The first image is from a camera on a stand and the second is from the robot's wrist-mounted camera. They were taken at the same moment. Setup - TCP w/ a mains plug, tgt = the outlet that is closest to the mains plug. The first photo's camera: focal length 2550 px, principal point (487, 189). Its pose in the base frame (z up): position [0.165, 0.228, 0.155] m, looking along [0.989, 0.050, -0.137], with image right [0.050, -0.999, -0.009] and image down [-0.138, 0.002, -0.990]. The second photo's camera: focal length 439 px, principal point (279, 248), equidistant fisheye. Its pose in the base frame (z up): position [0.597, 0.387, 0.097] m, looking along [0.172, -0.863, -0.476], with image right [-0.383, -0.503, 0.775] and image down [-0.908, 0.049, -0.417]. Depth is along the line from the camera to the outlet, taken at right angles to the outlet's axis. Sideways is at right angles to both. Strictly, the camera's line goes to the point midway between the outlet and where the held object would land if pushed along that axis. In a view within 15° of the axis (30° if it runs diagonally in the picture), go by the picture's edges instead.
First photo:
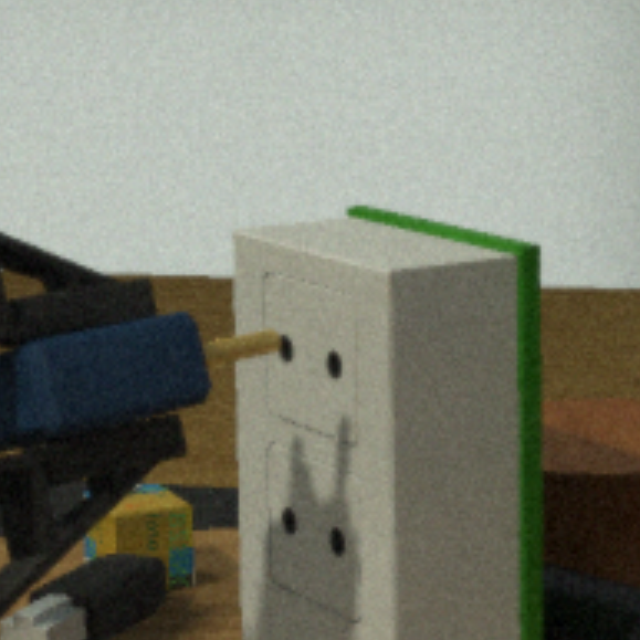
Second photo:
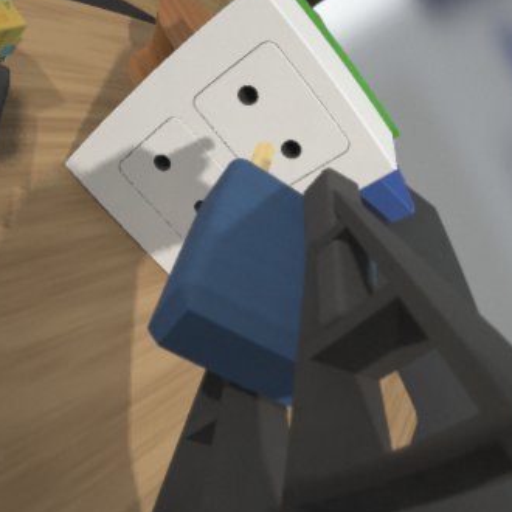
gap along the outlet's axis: 19 mm
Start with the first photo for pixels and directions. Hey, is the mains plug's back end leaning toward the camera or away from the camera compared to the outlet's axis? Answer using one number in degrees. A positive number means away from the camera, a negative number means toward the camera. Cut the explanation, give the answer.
-6
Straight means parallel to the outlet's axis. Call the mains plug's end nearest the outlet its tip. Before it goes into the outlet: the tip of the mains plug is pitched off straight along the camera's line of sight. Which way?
Away from the lens
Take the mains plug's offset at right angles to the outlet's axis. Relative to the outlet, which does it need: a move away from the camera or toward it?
away
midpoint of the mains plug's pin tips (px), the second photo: (299, 170)
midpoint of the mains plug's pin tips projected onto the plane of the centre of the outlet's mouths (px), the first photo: (335, 336)
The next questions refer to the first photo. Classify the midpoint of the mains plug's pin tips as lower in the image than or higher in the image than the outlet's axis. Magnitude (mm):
3 mm higher
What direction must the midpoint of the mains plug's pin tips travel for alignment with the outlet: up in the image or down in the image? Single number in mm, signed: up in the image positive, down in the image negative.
-3
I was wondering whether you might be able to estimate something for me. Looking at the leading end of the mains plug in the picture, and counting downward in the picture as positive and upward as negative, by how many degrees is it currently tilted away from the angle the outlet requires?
-4°
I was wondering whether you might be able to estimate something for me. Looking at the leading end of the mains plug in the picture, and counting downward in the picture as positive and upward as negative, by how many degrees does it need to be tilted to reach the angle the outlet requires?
+4°
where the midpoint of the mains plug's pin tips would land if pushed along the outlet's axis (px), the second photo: (309, 140)
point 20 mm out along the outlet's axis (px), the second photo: (252, 151)
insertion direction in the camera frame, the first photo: [0.83, -0.08, 0.55]
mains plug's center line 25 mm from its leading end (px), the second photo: (285, 241)
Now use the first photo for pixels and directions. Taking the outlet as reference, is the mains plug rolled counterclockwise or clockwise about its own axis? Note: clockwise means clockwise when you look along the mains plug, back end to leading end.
counterclockwise
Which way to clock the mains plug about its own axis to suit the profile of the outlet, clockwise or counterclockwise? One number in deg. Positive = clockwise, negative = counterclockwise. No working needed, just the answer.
17
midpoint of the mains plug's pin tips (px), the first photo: (248, 348)
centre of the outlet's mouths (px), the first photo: (309, 357)
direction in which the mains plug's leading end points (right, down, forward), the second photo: [0.14, -0.67, 0.73]
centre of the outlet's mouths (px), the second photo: (269, 122)
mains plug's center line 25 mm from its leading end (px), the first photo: (134, 373)
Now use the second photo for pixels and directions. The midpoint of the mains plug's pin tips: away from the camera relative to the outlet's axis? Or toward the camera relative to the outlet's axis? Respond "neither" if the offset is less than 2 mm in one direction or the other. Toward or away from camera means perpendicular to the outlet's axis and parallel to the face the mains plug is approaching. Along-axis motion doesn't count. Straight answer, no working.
neither
